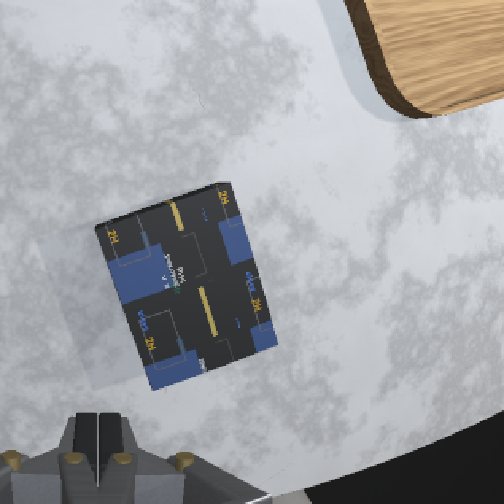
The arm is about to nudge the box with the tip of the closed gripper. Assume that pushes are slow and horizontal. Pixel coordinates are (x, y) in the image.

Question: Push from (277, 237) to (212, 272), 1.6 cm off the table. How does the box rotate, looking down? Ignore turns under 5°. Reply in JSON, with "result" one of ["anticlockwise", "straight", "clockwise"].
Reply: {"result": "straight"}
